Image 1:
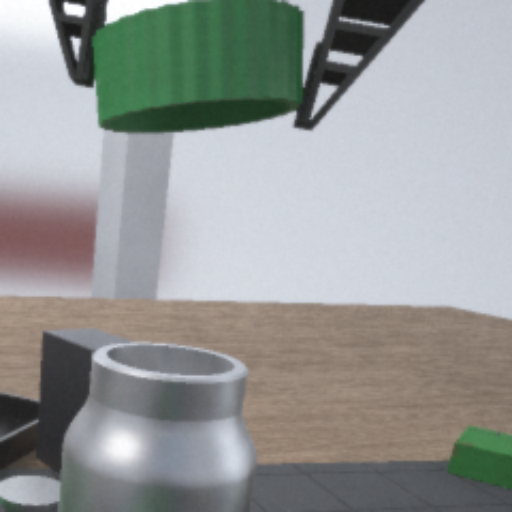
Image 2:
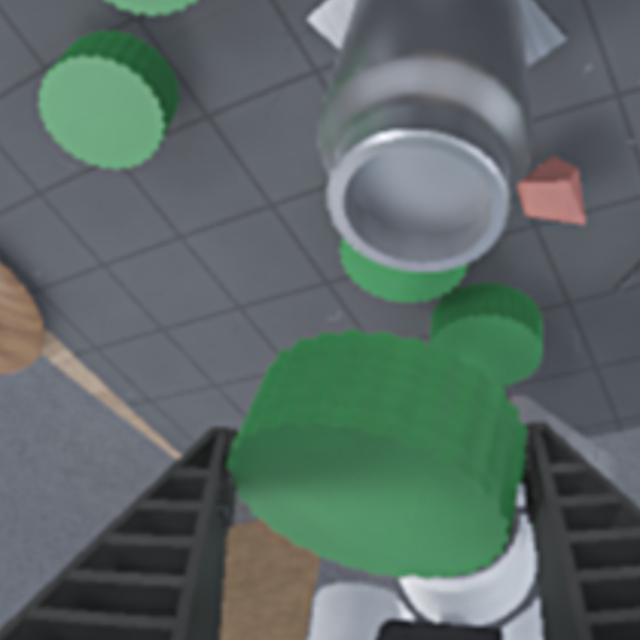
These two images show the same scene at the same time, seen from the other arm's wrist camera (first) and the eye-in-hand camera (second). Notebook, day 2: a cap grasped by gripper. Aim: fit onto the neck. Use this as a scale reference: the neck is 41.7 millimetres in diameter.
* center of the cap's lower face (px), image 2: (392, 424)
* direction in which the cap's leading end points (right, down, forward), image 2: [0.27, -0.70, 0.66]

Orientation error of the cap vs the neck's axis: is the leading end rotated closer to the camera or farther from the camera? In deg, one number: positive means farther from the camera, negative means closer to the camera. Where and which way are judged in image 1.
-2
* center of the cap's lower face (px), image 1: (198, 117)
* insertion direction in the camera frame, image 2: [0.12, -0.73, 0.68]
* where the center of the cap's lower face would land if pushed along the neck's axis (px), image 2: (417, 207)
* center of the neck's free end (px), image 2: (417, 208)
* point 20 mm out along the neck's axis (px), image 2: (410, 270)
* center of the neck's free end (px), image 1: (170, 358)
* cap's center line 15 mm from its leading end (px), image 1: (196, 47)

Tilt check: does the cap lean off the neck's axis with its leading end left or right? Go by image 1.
right
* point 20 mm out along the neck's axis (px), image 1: (179, 282)
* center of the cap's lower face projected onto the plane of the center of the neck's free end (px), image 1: (170, 358)
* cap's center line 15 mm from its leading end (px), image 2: (369, 495)
